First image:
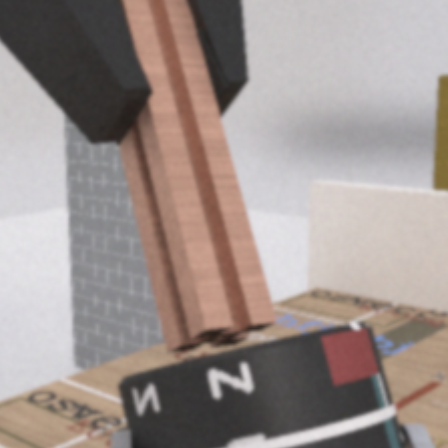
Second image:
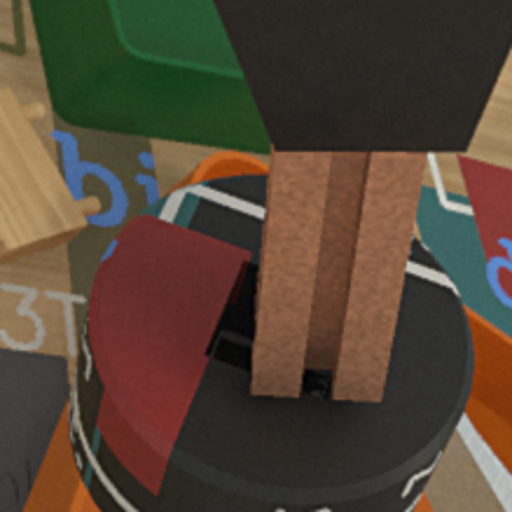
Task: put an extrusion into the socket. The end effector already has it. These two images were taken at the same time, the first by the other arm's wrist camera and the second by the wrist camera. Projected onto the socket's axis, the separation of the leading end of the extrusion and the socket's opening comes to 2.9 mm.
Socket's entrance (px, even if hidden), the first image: [233, 352]
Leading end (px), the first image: [221, 337]
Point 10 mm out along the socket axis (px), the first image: [220, 300]
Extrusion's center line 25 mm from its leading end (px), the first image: [189, 212]
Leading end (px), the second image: [317, 346]
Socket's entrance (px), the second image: [283, 327]
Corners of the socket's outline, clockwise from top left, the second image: [243, 259], [358, 301], [326, 400], [203, 355]
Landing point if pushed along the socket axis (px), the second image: [311, 360]
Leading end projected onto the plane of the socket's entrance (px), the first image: [225, 353]
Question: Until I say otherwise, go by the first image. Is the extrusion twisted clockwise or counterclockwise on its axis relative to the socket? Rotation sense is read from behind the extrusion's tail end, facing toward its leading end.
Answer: Counterclockwise
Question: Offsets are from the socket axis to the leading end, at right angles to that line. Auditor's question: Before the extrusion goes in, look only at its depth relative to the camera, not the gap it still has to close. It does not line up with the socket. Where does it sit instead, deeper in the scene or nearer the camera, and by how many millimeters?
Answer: Nearer the camera, 5.3 mm
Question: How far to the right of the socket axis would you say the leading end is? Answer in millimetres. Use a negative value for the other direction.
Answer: -1.5
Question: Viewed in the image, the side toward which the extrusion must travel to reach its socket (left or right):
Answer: Right
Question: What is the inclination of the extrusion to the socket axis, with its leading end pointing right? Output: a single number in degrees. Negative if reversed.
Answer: 0
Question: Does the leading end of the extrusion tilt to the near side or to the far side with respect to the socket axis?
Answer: Near side
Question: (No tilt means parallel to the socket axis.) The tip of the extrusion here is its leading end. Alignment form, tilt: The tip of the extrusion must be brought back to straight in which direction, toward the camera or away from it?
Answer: The tip must be brought back 9° away from the camera.
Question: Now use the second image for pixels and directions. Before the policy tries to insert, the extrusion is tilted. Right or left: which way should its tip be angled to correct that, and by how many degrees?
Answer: Left, 8 degrees
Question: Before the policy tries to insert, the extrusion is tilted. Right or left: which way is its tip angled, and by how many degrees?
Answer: Right, 8 degrees
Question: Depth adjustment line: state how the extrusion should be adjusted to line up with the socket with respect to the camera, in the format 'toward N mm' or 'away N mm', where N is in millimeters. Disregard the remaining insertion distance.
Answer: away 3.1 mm
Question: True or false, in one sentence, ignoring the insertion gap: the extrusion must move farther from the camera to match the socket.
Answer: True, it must move farther from the camera.
